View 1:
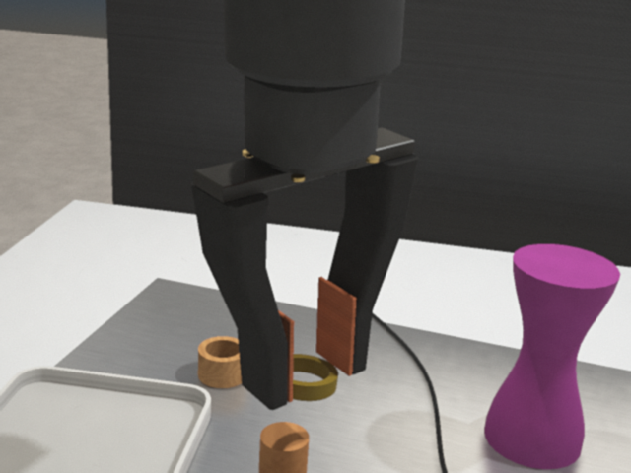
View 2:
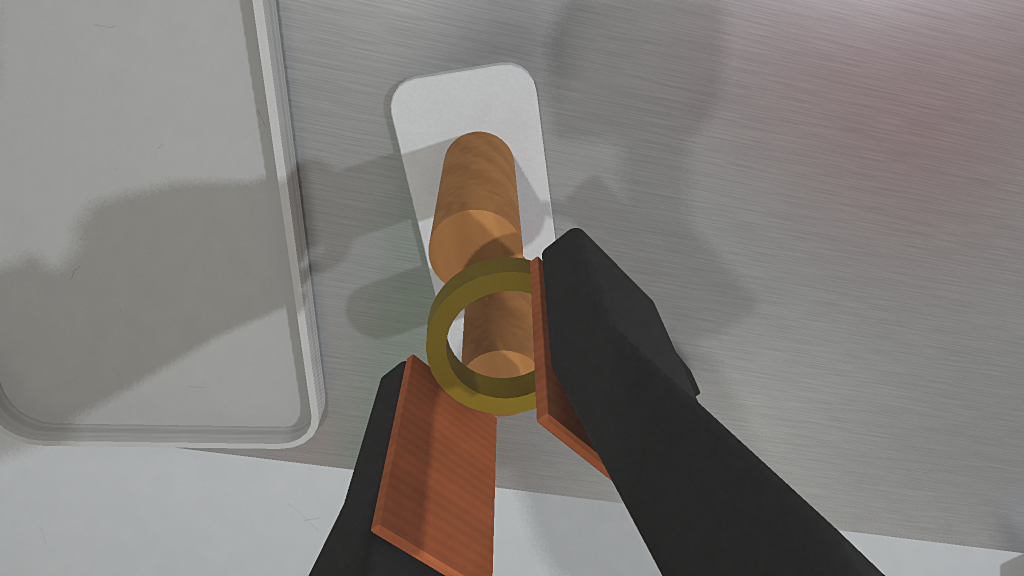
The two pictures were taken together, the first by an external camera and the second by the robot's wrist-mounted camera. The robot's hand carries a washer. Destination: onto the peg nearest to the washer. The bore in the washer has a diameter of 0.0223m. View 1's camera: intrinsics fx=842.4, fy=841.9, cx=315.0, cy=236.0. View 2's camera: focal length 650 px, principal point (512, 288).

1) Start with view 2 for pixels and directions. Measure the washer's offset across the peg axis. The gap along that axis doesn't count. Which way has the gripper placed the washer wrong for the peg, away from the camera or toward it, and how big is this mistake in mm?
Away from the camera, 1.4 mm.

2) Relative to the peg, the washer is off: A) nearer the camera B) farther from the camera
B

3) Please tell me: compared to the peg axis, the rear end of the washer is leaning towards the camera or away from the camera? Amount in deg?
Towards, 5°

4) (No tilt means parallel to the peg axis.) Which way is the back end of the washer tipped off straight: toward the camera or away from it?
The back end is tipped toward the camera.

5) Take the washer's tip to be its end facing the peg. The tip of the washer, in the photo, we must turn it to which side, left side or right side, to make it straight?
right

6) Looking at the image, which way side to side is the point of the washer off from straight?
Left
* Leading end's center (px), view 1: (301, 384)
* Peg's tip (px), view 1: (284, 436)
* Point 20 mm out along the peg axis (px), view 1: (287, 397)
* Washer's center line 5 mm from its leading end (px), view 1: (303, 373)
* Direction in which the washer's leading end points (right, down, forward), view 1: [-0.12, 0.95, 0.30]
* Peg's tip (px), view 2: (475, 253)
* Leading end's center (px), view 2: (505, 328)
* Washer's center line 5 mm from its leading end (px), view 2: (507, 341)
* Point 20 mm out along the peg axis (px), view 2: (474, 299)
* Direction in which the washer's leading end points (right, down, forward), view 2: [-0.08, -0.42, 0.90]
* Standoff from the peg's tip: 28.1 mm
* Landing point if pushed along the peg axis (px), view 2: (502, 258)
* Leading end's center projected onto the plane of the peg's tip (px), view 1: (298, 439)

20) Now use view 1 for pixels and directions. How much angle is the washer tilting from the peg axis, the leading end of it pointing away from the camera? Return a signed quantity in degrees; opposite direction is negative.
-5

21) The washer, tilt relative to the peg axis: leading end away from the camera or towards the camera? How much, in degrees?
Towards, 5°
